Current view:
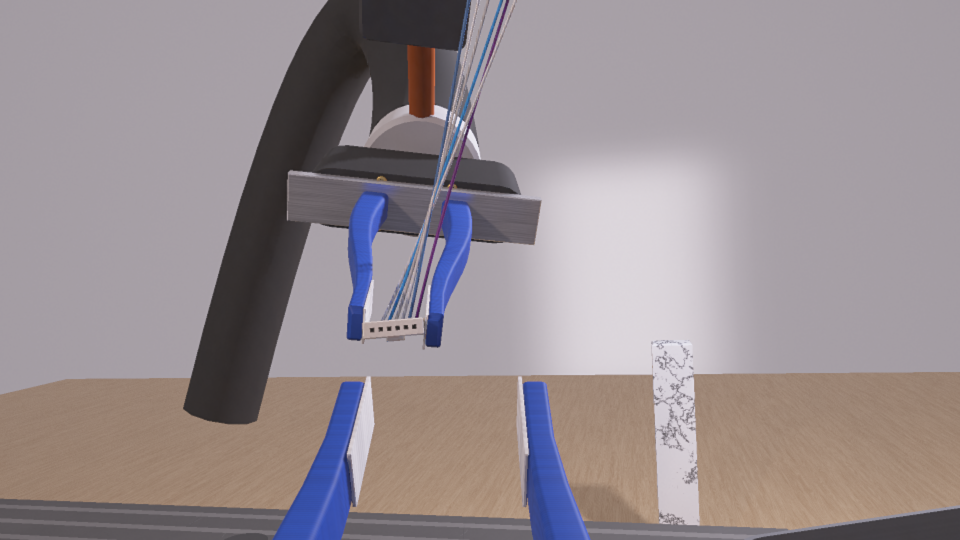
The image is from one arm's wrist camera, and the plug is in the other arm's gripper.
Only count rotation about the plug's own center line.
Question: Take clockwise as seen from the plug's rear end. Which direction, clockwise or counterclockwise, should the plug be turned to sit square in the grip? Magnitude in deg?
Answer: 10° counterclockwise
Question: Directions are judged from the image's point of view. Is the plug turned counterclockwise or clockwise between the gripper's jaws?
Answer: counterclockwise
